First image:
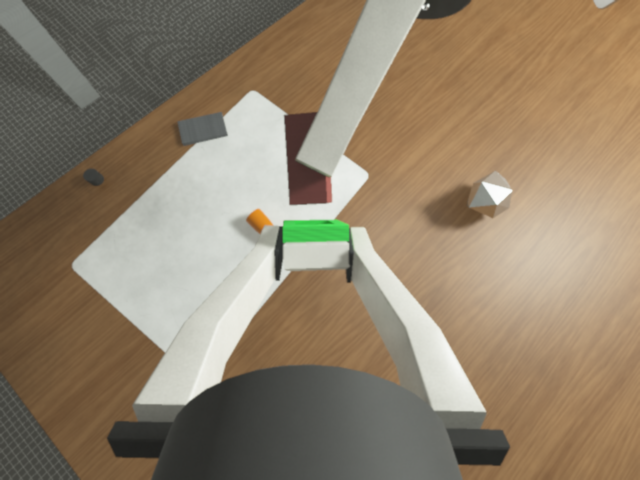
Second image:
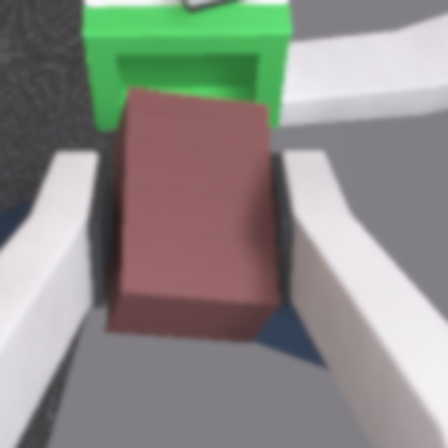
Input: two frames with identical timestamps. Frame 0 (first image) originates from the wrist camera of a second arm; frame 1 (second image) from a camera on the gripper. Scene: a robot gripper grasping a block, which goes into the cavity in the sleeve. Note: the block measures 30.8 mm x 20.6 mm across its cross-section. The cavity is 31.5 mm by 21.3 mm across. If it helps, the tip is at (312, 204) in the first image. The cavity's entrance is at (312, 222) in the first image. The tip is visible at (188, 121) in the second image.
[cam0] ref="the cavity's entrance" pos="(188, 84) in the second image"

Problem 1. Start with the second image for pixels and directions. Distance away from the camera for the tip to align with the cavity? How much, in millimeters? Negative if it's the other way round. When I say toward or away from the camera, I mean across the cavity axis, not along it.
0
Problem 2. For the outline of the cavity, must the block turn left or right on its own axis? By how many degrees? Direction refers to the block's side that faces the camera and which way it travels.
left, 13°
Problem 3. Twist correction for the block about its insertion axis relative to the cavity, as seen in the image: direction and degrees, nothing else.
counterclockwise 13°
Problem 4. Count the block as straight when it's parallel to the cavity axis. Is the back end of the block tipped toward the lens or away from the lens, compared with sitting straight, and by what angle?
Away from the lens, 2°
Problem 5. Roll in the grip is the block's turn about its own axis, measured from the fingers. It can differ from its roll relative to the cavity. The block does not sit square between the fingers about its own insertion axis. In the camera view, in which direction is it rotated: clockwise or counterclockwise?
Clockwise
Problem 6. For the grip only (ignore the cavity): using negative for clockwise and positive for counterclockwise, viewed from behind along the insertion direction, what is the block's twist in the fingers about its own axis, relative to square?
-13°
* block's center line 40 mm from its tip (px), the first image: (308, 133)
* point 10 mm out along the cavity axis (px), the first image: (312, 204)
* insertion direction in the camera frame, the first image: [0.01, 0.99, 0.11]
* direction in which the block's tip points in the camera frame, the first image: [0.05, 0.99, 0.11]
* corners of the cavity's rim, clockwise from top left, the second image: (115, 54), (259, 53), (254, 112), (122, 113)
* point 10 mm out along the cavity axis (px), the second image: (188, 119)
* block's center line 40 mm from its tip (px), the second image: (190, 284)
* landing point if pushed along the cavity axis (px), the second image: (187, 84)
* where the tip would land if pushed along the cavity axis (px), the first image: (312, 222)
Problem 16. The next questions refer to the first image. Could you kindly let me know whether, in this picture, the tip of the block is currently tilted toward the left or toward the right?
The tip is tilted toward the right.
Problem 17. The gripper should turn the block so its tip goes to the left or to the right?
So the tip goes to the left.
